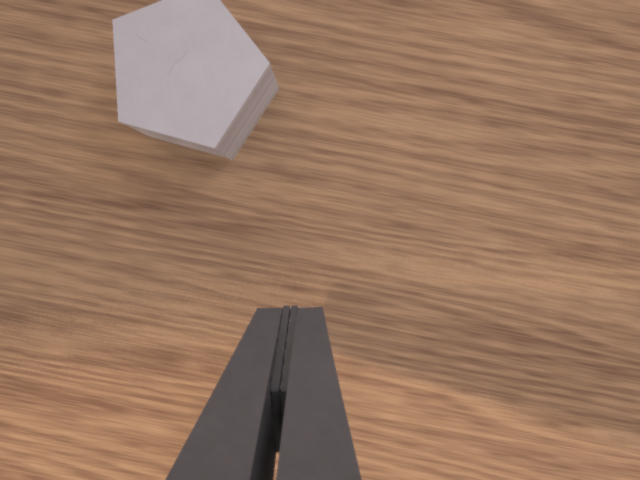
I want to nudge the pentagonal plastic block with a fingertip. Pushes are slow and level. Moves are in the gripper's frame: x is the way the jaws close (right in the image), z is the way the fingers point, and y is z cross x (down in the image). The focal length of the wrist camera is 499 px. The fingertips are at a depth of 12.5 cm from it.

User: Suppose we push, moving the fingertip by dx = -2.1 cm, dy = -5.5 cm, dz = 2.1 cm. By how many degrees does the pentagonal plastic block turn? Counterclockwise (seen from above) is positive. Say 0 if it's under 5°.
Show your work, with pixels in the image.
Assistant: The push goes from [292, 332] to [203, 99].
In the image, it goes mostly up.
The center of mass is at [196, 80]. Projected to the push's height, it's at [193, 77].
The push's line passes through the center of mass.
Pushing up, through the center of mass, slides it with almost no turn.
Answer: 0
